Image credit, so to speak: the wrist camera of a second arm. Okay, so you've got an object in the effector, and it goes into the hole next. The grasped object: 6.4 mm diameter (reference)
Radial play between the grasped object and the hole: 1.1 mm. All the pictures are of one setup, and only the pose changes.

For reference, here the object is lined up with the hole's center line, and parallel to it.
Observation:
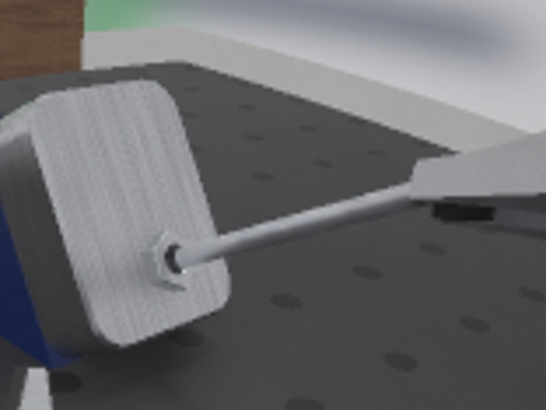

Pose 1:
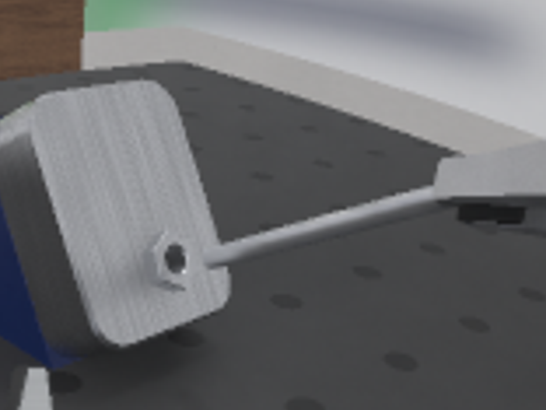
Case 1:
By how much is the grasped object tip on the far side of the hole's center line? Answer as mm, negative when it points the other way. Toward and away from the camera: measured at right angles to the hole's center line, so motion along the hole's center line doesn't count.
1.9
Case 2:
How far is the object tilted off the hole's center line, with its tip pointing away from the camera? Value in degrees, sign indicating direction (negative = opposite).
4

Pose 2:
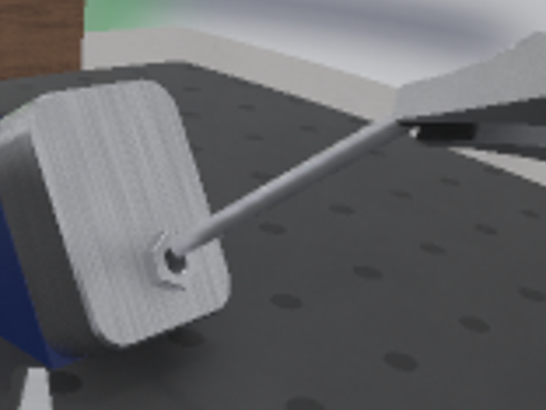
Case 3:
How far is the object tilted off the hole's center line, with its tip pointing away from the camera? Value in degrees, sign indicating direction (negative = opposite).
-6
